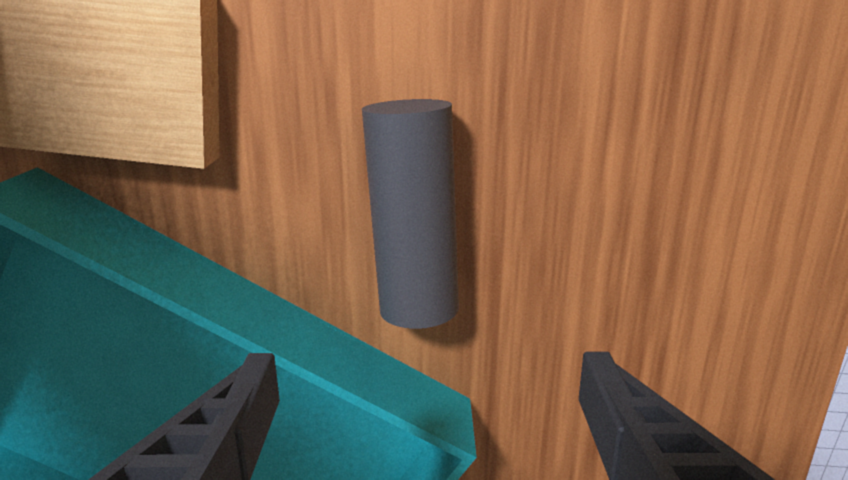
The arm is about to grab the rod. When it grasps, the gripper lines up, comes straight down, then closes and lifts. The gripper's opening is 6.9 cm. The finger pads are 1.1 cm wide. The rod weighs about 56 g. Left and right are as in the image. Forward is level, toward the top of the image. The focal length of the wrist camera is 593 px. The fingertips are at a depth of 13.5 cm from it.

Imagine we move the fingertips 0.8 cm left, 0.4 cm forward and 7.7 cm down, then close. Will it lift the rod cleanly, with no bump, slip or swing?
No.

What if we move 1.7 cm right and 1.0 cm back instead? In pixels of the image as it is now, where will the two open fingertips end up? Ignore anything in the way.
(355, 414) and (649, 413)

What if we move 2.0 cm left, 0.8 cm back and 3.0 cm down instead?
(234, 339) and (480, 338)

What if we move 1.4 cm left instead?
(214, 377) and (516, 376)
